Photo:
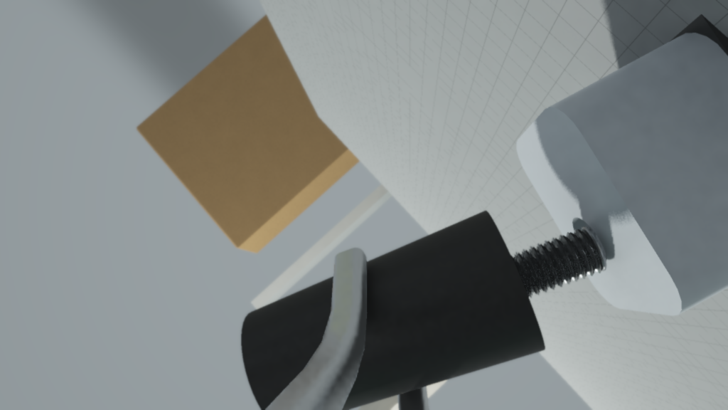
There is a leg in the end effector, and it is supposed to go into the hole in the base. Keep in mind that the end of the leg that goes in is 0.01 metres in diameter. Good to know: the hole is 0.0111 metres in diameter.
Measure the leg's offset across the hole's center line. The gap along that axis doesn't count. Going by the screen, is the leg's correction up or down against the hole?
The correction is up on the screen.
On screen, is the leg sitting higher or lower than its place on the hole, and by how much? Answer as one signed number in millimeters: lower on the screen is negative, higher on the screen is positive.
-2 mm
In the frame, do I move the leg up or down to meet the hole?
up
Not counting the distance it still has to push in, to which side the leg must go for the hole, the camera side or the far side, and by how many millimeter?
To the far side, 4 mm.
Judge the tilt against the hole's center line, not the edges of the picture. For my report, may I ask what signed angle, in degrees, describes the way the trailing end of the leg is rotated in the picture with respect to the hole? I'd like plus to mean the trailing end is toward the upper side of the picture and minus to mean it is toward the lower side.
+8°
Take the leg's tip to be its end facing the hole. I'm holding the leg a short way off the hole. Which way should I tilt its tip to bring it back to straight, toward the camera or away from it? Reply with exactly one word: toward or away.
away
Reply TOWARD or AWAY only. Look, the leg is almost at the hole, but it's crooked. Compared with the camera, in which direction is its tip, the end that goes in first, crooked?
TOWARD
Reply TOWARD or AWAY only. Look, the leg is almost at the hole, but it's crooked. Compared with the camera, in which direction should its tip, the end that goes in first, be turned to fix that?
AWAY
